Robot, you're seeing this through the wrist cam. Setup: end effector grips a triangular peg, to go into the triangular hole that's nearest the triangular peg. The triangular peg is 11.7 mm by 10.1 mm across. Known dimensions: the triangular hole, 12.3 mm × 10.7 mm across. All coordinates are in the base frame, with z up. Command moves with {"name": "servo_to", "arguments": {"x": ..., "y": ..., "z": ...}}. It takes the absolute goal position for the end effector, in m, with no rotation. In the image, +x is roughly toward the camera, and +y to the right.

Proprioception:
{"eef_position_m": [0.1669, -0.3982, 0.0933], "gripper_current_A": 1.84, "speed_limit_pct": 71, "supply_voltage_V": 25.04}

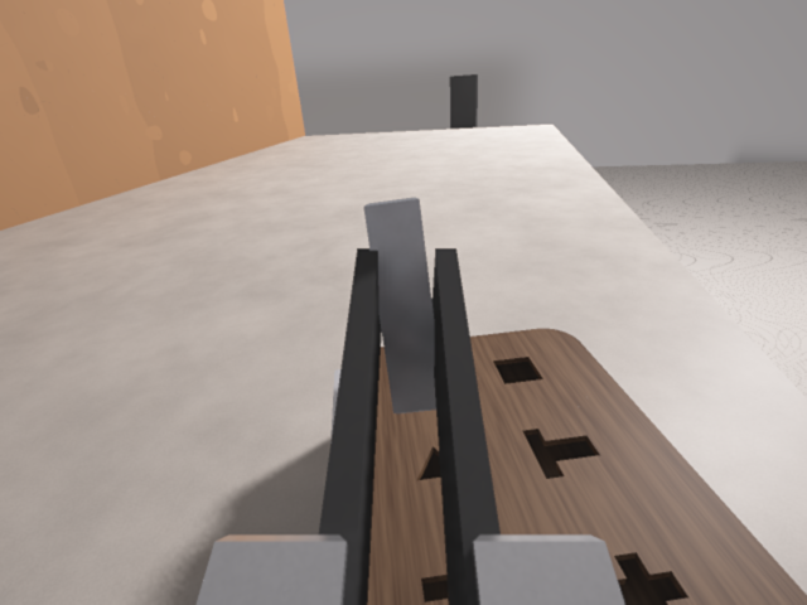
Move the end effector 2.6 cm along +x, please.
{"name": "servo_to", "arguments": {"x": 0.1929, "y": -0.3982, "z": 0.0933}}
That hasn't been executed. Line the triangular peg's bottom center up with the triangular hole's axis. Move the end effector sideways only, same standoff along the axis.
{"name": "servo_to", "arguments": {"x": 0.1641, "y": -0.3946, "z": 0.0933}}
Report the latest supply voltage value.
25.04 V
